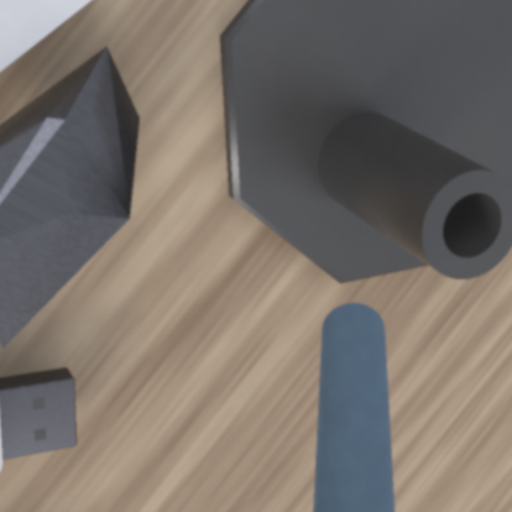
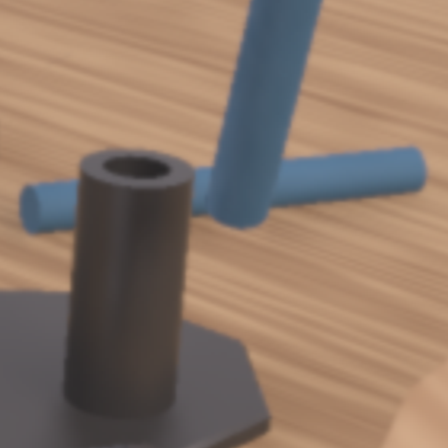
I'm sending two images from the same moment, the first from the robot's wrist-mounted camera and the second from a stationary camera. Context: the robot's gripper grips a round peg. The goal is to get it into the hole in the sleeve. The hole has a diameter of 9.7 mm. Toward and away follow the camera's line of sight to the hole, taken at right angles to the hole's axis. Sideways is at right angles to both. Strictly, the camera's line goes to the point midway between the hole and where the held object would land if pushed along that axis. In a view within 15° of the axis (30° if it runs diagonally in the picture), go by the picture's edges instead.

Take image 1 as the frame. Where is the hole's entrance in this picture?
[472, 225]
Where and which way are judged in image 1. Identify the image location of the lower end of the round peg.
[353, 331]
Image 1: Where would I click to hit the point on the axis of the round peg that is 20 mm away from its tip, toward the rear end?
[353, 406]
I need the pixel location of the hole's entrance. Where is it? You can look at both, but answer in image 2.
[137, 167]
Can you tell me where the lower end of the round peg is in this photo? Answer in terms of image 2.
[236, 205]
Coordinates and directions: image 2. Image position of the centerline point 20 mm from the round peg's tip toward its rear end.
[263, 97]
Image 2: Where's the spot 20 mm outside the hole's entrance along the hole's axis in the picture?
[148, 30]
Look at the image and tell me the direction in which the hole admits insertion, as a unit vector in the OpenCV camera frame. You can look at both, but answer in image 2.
[-0.07, 0.95, 0.29]
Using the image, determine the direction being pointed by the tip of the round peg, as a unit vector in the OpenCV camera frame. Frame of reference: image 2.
[-0.14, 0.73, 0.67]
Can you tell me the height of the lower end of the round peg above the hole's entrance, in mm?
2 mm
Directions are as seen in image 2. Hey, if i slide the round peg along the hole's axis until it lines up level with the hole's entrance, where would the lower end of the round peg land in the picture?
[235, 220]
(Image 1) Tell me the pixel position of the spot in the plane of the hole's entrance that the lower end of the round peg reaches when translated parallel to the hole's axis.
[346, 325]
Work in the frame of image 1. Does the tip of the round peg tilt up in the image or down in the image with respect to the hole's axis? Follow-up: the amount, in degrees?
up, 18°
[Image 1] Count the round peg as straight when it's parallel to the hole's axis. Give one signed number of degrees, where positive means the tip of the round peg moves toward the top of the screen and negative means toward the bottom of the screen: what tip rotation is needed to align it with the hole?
-18
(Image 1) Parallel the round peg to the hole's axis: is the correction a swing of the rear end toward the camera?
no
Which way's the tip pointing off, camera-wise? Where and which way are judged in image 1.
Away from the camera.
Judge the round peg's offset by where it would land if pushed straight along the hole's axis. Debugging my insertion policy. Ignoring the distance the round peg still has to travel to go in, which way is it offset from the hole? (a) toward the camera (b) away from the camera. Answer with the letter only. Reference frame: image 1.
a
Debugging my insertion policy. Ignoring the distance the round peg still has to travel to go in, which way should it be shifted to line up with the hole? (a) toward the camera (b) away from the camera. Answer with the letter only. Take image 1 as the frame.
b
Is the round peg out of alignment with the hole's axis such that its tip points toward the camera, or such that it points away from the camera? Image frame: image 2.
away
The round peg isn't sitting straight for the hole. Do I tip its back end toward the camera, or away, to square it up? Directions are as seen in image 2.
Away
